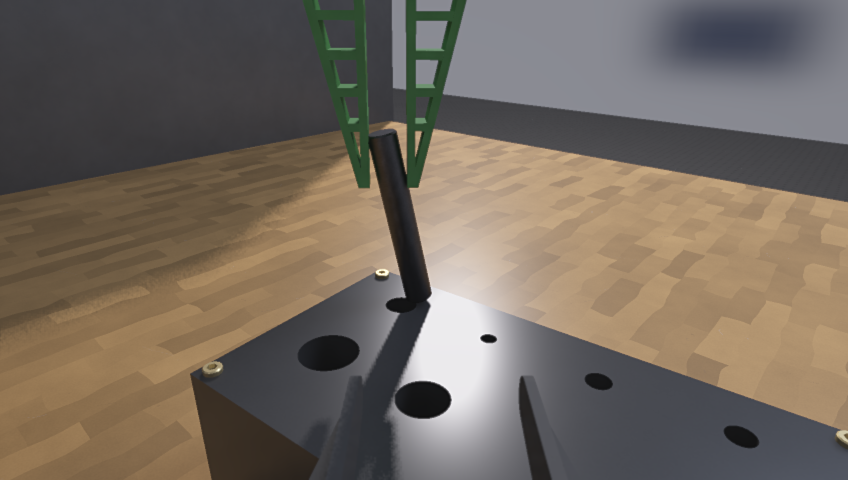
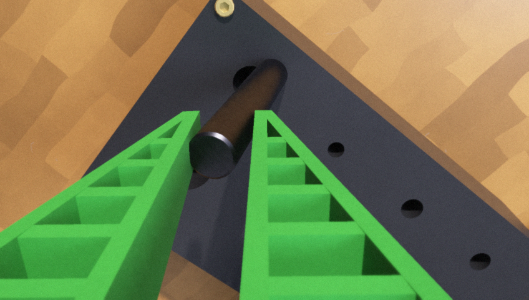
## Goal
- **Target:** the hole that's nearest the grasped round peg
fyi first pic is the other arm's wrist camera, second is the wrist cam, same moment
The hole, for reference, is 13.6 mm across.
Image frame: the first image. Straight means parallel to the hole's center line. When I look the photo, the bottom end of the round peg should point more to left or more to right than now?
left

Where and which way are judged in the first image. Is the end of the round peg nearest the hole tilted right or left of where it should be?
right

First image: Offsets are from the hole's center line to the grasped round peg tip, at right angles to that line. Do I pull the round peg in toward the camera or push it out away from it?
Pull it in toward the camera, 4.3 mm.

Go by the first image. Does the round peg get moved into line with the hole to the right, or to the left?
left

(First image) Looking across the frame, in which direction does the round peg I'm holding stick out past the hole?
To the right.
